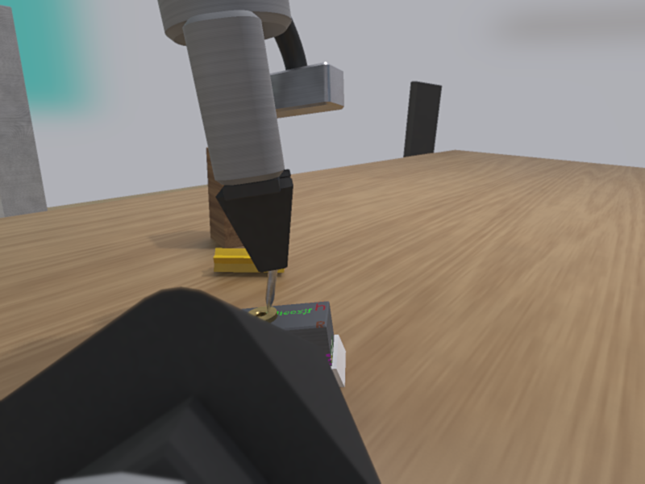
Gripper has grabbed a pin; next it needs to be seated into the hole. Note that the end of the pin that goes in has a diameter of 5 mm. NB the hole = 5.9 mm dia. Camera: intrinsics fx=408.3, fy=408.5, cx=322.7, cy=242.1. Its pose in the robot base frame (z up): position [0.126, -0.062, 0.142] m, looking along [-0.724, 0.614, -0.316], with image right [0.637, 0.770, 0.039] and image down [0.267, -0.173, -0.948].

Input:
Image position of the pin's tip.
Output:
[268, 311]
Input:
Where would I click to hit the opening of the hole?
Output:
[261, 313]
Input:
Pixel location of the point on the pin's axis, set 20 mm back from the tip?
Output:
[272, 277]
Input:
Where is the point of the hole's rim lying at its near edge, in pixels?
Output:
[261, 315]
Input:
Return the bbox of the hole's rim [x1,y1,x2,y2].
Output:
[255, 311, 266, 316]
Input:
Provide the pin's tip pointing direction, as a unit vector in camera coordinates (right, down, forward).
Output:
[-0.13, 0.98, 0.16]
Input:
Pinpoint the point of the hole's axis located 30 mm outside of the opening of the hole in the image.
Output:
[251, 263]
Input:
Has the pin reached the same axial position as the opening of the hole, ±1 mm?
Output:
yes
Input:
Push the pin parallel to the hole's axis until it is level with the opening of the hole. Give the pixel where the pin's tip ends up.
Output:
[268, 312]
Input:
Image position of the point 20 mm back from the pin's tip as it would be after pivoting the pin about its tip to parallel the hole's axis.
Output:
[261, 278]
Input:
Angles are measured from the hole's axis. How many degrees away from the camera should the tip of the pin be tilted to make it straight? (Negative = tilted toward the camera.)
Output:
5°
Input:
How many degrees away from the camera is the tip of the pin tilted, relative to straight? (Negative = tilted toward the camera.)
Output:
-5°
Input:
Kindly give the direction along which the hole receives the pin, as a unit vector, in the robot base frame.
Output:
[0.12, 0.12, -0.99]
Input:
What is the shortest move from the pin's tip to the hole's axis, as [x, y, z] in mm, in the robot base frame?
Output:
[-2.1, -3.4, -0.7]
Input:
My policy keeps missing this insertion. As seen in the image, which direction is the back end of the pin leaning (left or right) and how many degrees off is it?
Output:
Right, 16 degrees
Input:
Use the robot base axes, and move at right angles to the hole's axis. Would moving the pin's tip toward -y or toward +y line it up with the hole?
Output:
-y
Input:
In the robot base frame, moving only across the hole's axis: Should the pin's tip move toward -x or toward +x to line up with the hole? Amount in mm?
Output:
-x, 2.1 mm
